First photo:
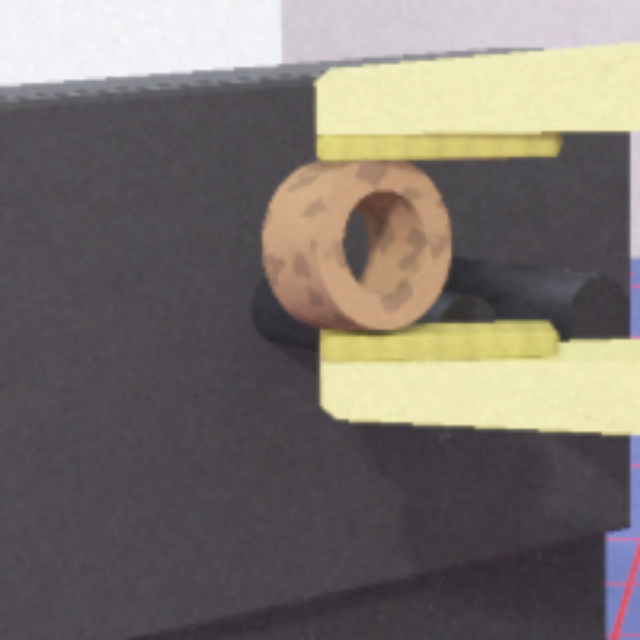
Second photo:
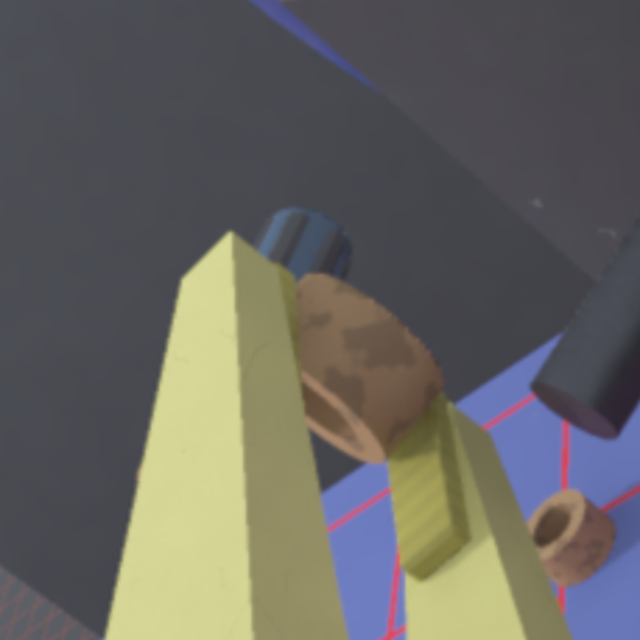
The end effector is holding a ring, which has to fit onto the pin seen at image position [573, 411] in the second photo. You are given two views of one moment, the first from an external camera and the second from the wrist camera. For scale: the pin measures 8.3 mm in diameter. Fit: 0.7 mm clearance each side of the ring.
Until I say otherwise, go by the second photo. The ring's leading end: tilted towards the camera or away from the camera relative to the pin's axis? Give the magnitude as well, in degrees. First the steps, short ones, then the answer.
Leading end at [374, 331]
10 mm back along its center line: [303, 416]
If it were straight, that would be at [312, 423]
The difference has a component of 1.0 px towards the camera
At about 2.14 px/mm, that's 1.0 / 2.14 = 0.5 mm
Its rear end leans asin(0.5 / 10) = 3° that way, so its leading end points away from the camera
=> away, 3°

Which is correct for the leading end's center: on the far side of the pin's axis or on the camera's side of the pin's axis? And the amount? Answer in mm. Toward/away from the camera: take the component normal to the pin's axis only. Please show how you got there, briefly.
The second photo: leading end at [374, 331], pin at [573, 411]
The first photo: leading end at [328, 245], pin at [467, 336]
Let g be the gap along the axis, d the offset away from the second photo's camera, and s the offset to the right in the second photo
s ≈ -17.8 mm
In the second photo it looks 3.3 mm out along the axis: 0.97 g + 0.25 d + 0.01 s = 3.3
In the first photo it looks -14.3 mm out along the axis: 0.65 g - 0.57 d + 0.5 s = -14.3
Solving: g = 0.9 mm, d = 10.5 mm
=> far side, 10.5 mm

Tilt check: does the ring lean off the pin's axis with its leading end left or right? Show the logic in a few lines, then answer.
Leading end at [374, 331]
10 mm back along its center line: [303, 416]
If it were straight, that would be at [312, 423]
The difference has a component of 10.4 px left
At about 11.5 px/mm, that's 10.4 / 11.5 = 0.9 mm
Its rear end leans asin(0.9 / 10) = 5° that way, so its leading end points right
=> right

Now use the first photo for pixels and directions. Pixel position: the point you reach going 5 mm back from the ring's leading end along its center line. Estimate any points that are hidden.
[360, 244]

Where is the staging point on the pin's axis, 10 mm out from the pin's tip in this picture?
[533, 348]

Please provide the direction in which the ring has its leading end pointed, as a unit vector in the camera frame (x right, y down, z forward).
[-0.59, -0.10, 0.80]

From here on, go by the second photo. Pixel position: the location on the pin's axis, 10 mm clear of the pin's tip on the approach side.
[509, 512]

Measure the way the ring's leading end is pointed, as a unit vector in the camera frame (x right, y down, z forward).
[0.63, -0.74, 0.24]

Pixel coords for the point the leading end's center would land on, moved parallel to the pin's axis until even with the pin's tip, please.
[379, 322]

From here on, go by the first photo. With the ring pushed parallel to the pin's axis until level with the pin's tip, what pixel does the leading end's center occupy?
[322, 244]
